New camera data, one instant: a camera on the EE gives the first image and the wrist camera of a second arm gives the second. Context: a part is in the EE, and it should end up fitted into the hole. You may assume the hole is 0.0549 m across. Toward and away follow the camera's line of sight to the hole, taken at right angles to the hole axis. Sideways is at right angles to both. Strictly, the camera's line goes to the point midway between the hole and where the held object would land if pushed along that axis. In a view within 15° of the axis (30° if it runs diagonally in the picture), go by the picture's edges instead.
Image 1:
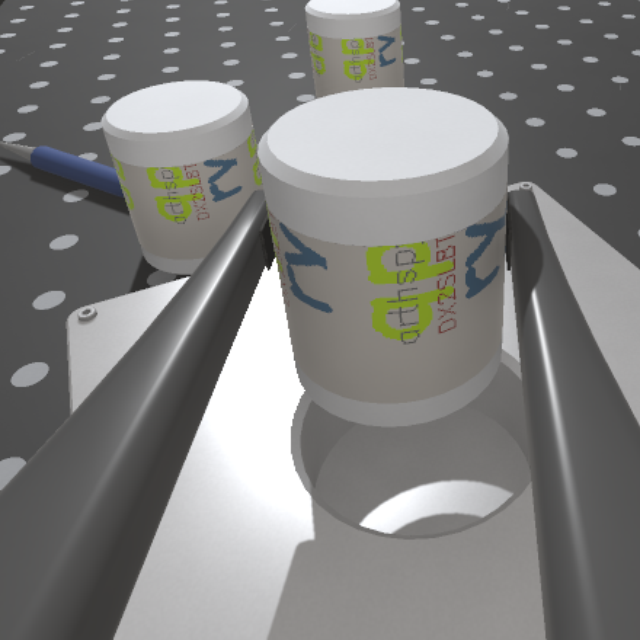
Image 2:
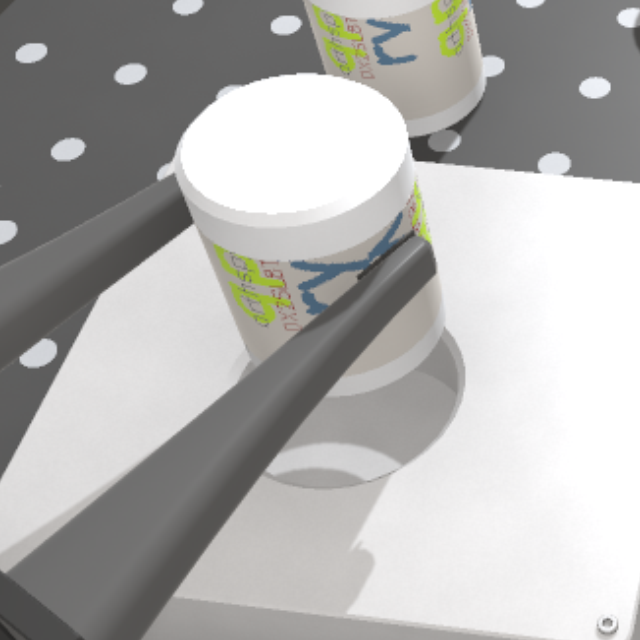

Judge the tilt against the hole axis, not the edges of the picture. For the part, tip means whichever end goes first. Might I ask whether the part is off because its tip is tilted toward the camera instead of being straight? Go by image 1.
Yes

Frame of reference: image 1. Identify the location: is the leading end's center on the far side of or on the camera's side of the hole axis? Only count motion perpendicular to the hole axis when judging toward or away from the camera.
Far side

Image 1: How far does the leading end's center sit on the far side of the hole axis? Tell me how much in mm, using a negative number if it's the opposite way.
10.3

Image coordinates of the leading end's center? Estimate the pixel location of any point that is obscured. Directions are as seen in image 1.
x=400, y=352

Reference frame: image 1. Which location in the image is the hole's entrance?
x=420, y=416

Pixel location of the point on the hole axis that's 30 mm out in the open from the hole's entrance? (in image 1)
x=415, y=319

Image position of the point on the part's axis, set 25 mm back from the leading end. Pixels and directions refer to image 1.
x=394, y=265

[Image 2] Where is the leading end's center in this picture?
x=347, y=325

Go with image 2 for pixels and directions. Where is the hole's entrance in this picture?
x=343, y=388

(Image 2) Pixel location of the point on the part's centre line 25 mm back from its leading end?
x=324, y=251

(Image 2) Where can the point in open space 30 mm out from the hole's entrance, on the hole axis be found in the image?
x=311, y=306

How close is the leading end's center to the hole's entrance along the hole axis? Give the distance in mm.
10.7 mm

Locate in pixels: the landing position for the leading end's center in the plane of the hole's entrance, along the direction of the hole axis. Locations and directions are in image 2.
x=358, y=353

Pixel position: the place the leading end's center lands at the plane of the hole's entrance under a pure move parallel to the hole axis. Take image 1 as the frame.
x=402, y=384

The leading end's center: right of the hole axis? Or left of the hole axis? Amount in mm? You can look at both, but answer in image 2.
6.1 mm right

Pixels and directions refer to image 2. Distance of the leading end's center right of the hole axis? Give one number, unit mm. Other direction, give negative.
6.1
